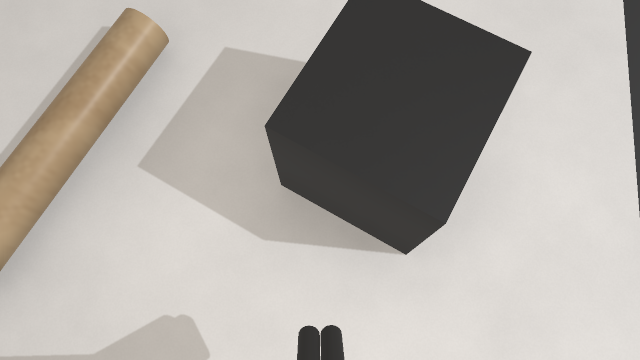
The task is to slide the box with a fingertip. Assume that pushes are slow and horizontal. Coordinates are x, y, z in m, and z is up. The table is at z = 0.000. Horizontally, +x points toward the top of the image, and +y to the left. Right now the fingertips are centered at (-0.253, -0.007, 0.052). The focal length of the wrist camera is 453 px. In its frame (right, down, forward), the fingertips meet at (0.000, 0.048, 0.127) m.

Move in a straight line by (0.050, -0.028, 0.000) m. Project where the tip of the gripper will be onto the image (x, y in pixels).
(410, 181)

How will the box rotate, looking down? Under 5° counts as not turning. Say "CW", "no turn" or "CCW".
CCW
